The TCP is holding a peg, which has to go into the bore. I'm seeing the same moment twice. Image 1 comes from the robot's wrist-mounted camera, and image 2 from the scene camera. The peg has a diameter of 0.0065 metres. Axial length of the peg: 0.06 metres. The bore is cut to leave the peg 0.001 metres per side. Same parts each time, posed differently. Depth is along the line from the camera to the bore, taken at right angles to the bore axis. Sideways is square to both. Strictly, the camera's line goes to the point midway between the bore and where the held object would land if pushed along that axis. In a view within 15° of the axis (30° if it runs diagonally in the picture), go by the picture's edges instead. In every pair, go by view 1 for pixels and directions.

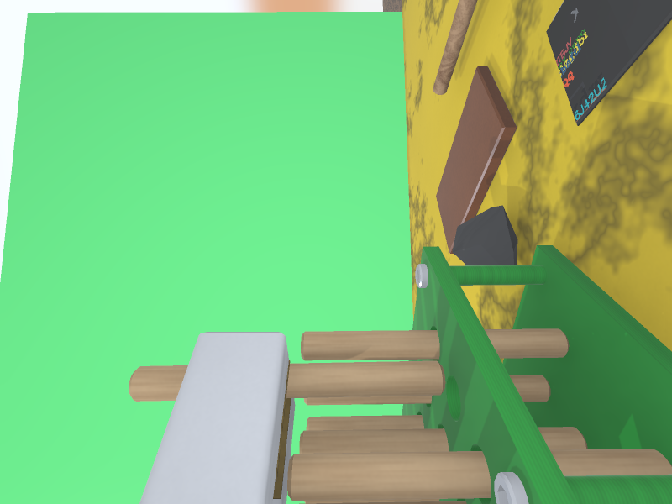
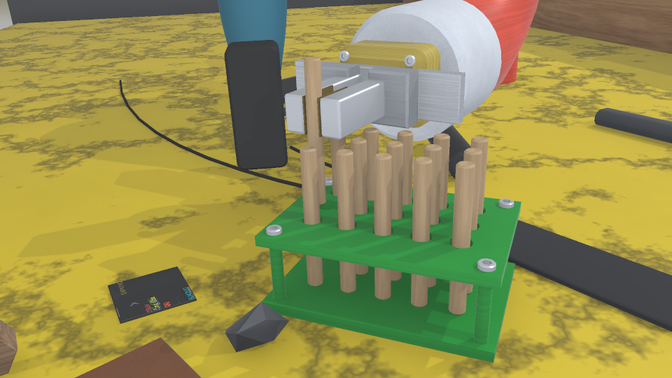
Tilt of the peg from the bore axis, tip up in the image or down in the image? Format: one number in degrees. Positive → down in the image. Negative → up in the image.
0
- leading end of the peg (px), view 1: (441, 377)

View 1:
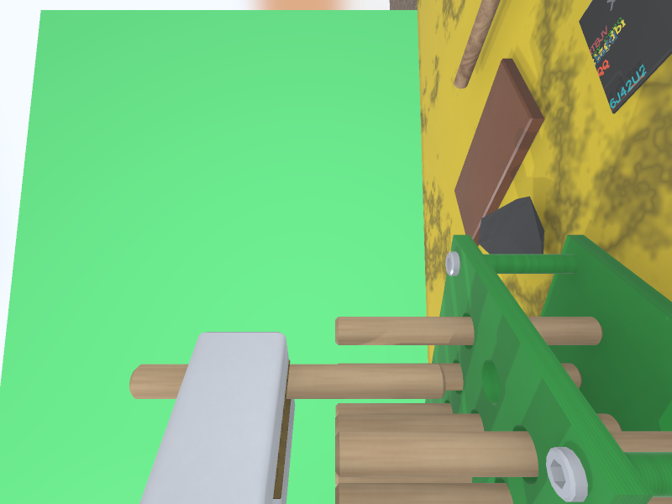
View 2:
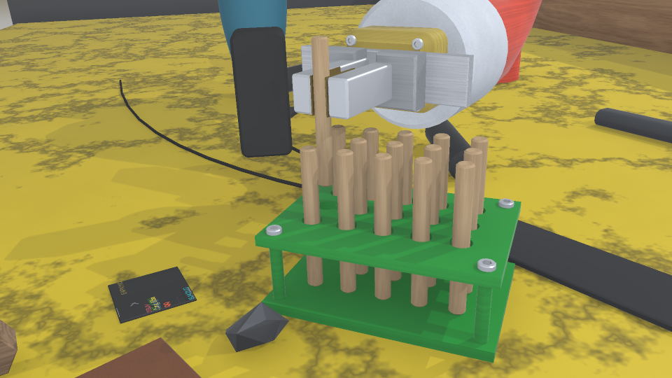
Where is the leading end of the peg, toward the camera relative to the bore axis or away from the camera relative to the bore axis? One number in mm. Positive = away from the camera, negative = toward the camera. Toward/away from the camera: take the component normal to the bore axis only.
0.0
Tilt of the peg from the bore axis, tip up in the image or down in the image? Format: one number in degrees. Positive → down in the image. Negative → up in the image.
0
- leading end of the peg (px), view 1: (442, 381)

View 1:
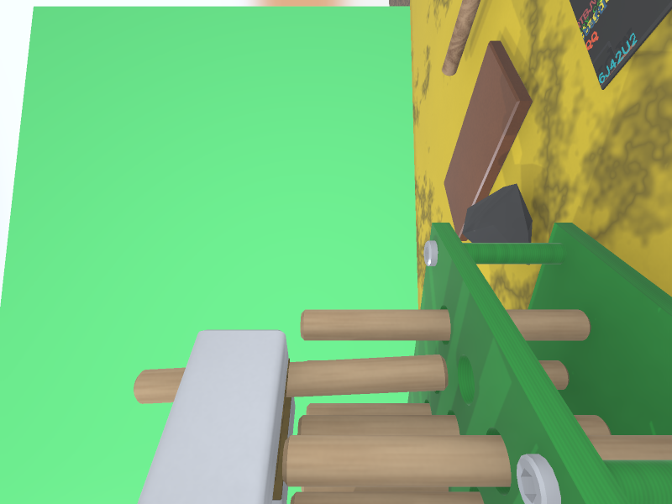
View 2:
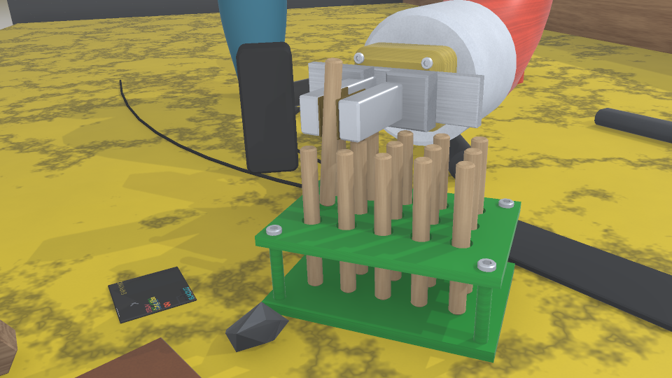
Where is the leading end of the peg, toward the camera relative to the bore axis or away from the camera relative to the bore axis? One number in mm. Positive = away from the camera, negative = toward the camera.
3.5
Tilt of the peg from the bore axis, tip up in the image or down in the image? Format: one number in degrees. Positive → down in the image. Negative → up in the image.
-3
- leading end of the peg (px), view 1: (445, 371)
